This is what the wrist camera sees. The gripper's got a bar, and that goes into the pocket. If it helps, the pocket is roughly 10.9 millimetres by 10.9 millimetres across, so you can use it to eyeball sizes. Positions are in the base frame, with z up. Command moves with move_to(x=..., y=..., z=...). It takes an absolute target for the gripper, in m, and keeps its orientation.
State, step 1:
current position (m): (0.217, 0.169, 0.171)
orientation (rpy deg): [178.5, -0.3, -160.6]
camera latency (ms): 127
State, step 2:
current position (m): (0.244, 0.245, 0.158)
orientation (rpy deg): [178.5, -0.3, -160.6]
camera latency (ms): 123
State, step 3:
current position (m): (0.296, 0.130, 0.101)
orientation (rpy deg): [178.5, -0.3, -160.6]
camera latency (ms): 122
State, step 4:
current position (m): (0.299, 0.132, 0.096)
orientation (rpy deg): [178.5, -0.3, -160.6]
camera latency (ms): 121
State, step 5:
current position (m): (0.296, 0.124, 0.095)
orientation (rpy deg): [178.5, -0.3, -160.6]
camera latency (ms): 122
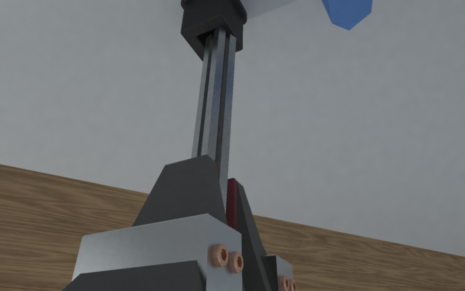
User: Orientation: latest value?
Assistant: [178.5, -0.3, -160.6]

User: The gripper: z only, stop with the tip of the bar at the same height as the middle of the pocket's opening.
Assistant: move_to(x=0.296, y=0.124, z=0.095)

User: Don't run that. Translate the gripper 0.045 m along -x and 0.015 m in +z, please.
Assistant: move_to(x=0.251, y=0.124, z=0.110)
